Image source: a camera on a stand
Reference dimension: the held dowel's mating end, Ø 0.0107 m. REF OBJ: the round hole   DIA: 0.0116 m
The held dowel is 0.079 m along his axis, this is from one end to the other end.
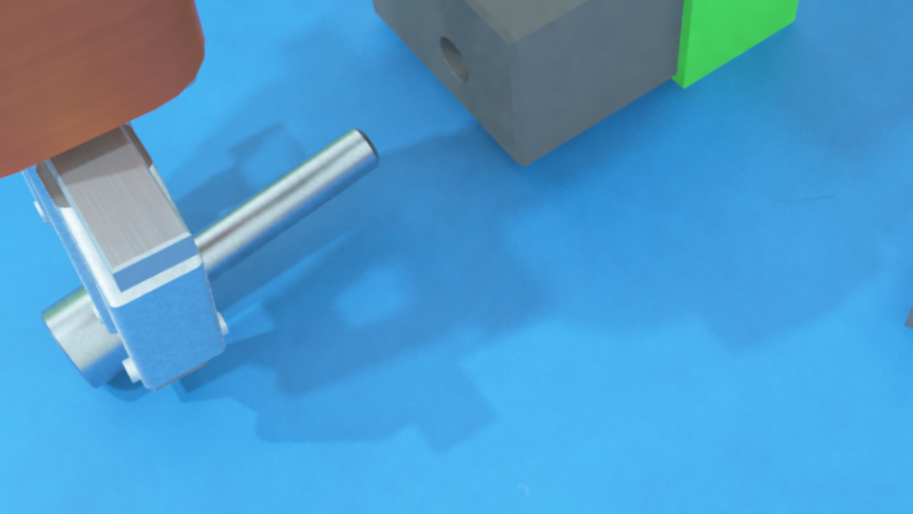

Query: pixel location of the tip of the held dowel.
(368, 144)

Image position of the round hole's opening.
(453, 60)

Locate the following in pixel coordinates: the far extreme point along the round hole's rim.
(446, 64)

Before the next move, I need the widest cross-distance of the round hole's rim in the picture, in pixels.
50 px

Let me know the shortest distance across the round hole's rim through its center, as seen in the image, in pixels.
16 px

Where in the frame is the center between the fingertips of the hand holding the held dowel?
(147, 317)

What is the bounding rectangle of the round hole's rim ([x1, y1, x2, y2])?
[439, 37, 468, 82]

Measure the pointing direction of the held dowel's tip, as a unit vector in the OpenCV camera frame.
[0.79, -0.57, 0.22]

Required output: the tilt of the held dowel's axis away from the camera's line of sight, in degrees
78°

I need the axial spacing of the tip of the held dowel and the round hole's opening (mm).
29 mm

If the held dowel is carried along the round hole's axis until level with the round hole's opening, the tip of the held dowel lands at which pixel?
(473, 83)

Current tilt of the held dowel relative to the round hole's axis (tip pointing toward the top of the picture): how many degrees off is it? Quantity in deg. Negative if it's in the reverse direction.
4

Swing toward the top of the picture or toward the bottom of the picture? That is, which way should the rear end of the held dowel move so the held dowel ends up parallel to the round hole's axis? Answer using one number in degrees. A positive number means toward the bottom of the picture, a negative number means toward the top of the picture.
-4

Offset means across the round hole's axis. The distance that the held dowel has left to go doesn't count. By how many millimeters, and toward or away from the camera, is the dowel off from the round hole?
4 mm toward the camera.

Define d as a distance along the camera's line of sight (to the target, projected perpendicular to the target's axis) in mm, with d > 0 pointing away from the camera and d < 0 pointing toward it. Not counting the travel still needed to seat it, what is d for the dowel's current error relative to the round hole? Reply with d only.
-4

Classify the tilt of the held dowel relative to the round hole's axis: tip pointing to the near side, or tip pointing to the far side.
near side
